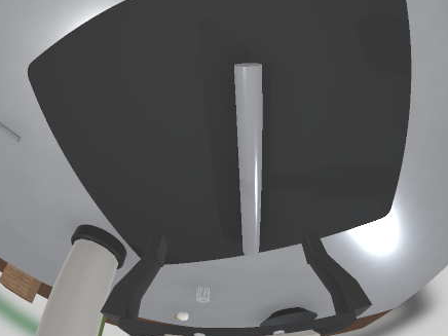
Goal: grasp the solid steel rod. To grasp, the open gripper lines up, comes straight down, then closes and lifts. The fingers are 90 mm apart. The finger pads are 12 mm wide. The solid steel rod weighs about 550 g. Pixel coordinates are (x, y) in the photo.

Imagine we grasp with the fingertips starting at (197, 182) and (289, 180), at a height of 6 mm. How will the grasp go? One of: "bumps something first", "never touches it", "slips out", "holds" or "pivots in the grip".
holds
